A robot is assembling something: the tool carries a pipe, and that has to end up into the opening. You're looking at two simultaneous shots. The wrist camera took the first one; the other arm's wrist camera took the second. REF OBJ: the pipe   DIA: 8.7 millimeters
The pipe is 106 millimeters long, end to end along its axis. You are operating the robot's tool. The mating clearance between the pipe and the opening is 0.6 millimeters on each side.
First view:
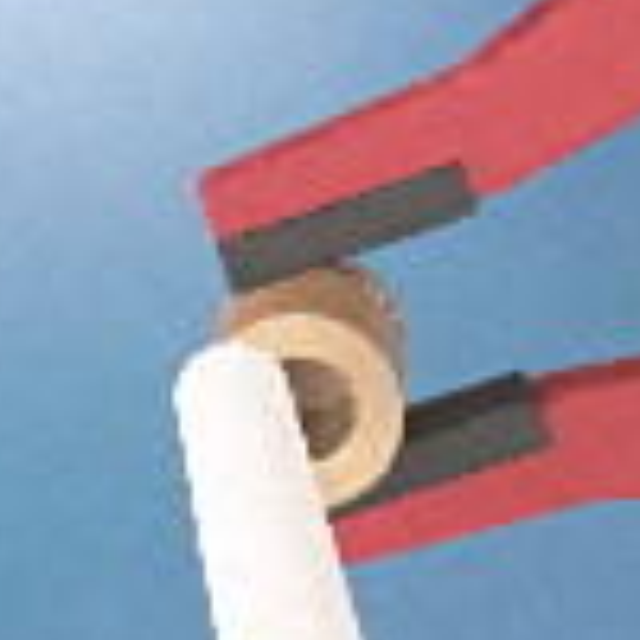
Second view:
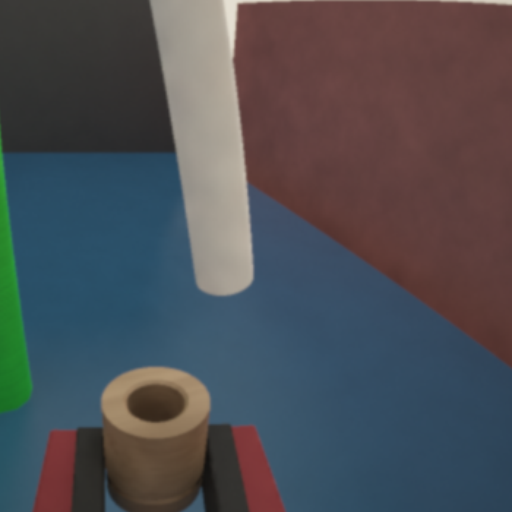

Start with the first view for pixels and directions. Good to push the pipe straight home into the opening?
Not yet. Swing the pipe's tail end 11° left and 5° to the near side, pivoting on its leading end. Shift the pipe 5.7 mm right and 8.5 mm to the far side. Then push it straight in.
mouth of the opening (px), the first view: [299, 414]
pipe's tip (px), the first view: [232, 394]
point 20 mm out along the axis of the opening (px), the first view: [287, 494]
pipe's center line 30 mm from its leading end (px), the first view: [276, 586]
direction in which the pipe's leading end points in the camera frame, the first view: [-0.13, -0.32, 0.94]
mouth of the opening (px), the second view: [155, 399]
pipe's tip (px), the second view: [224, 277]
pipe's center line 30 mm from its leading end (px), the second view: [200, 81]
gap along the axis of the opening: 23.1 mm
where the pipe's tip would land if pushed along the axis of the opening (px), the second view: [214, 393]
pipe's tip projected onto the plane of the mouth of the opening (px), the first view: [252, 311]
